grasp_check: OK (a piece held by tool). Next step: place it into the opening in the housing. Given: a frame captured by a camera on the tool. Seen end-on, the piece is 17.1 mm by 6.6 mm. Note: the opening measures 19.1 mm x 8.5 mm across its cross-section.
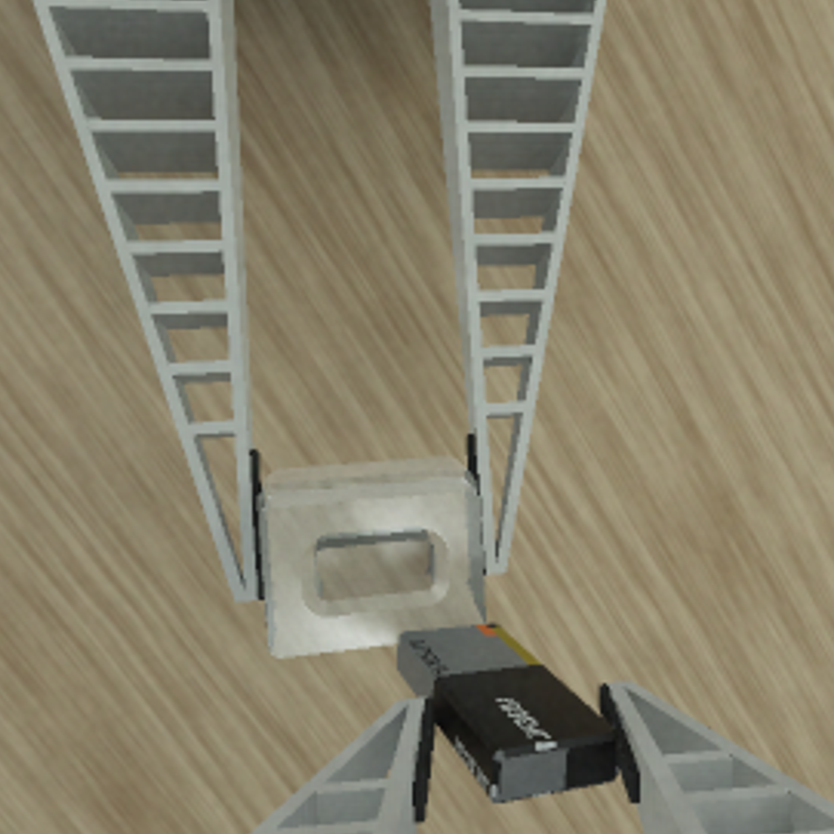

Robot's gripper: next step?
Swing the piece's back end 11 deg left and 5 deg to the near side, pivoting on its tip. Twist it 6 deg counterclockwise, as seen from its back end. Move the piece 7.8 mm left and 14.1 mm to the near side. Then slide it straight in.
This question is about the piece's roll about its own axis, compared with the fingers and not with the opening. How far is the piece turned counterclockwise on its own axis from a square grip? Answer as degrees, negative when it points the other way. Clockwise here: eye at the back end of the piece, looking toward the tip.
-7
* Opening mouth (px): (376, 573)
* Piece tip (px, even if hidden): (448, 645)
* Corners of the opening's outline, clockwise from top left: (313, 553), (435, 540), (437, 592), (316, 606)
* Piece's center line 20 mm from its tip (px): (494, 697)
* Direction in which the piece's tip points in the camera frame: [-0.43, -0.11, 0.90]
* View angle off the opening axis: 16 deg
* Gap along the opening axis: 2.6 mm
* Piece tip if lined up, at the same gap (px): (377, 577)
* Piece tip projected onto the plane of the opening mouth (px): (446, 640)
